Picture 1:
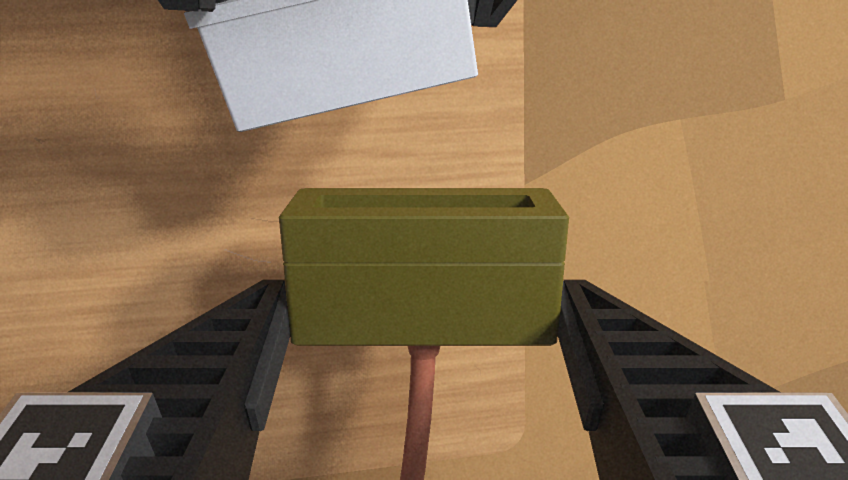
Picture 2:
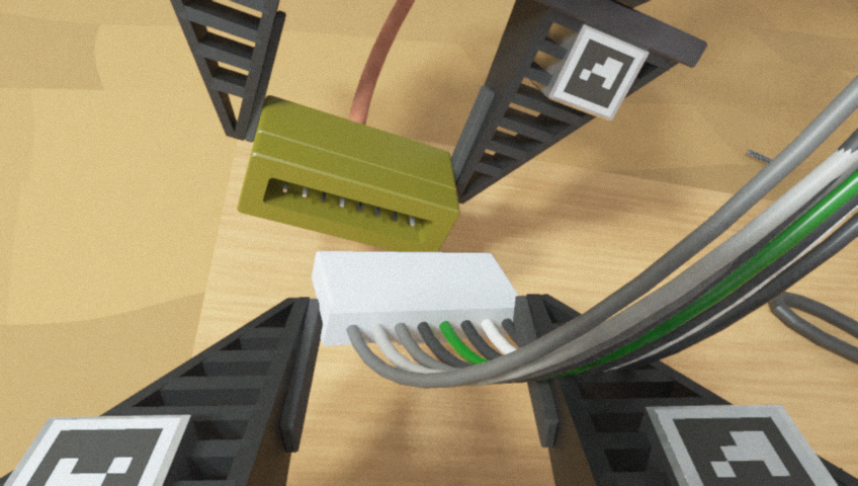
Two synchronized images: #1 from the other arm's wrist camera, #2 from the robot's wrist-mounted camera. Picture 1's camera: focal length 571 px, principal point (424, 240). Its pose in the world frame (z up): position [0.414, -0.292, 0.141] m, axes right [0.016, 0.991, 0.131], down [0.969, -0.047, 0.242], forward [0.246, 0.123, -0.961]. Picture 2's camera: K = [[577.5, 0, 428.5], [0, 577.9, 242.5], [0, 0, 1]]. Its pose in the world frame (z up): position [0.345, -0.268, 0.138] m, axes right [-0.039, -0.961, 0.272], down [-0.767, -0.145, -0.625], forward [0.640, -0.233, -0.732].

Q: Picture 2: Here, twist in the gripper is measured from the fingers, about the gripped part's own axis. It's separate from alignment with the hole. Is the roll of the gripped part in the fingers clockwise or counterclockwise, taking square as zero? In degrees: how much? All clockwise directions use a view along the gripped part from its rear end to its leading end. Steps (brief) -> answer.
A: Across its leading end, its midline runs from (313, 265) to (487, 265)
Square in the fingers, that would run from (313, 284) to (491, 247)
So it's rolled about 15° clockwise
Answer: clockwise, 15°

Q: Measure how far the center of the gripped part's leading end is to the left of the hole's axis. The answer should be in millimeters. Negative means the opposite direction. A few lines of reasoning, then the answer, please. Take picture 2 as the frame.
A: Leading end at (405, 265), hole at (351, 212)
Gap along the axis ≈ 17.9 mm
Pushed straight in, it lands at (402, 207)
Its miss has a component of 51.5 px right
Scale that way ≈ 4.57 px/mm
Offset = 51.5 / 4.57 = 11.3 mm
Answer: -11.3

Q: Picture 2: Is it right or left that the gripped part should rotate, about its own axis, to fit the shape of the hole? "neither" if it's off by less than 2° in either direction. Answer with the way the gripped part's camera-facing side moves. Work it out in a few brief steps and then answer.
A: Across its leading end, its midline runs from (313, 265) to (487, 265)
Matched to the hole, that would run from (316, 255) to (483, 273)
So it's rolled about 7° left
Answer: right

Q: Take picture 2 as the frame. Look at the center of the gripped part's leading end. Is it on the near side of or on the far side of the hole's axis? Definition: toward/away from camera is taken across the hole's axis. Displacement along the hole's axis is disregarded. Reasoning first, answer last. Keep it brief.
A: Picture 2: leading end at (405, 265), hole at (351, 212)
Picture 1: leading end at (357, 98), hole at (424, 201)
Let g be the gap along the axis, d the offset away from picture 2's camera, and s the offset to the right in picture 2
s ≈ 11.3 mm
In picture 2 it looks 9.8 mm out along the axis: 0.65 g + 0.76 d - 0.05 s = 9.8
In picture 1 it looks 15.5 mm out along the axis: 0.96 g + 0.28 d - 0.1 s = 15.5
Solving: g = 17.8 mm, d = -1.6 mm
Answer: near side

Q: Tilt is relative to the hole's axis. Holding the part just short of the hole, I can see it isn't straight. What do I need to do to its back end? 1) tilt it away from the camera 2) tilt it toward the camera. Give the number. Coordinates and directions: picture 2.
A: 1

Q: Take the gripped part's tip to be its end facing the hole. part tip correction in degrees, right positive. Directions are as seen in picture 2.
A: 14

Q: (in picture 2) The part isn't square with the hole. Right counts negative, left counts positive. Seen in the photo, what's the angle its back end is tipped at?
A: -14°

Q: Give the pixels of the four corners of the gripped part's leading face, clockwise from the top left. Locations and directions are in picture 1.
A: (242, 119), (469, 66), (479, 77), (236, 133)

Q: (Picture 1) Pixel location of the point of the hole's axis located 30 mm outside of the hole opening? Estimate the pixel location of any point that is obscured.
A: (424, 13)

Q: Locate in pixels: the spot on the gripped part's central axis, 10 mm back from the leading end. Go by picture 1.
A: (340, 31)

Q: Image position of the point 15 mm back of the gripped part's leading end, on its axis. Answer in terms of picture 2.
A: (429, 317)

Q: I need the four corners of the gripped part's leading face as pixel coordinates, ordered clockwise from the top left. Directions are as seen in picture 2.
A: (316, 250), (492, 252), (482, 277), (311, 279)

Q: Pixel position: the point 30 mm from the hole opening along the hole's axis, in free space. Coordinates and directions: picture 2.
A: (346, 319)

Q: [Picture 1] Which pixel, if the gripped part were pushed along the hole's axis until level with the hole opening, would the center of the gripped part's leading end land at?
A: (362, 210)

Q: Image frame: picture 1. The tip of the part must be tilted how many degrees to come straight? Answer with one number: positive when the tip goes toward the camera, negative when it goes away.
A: +10°

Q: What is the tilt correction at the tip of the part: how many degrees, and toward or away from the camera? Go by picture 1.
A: 10° toward the camera
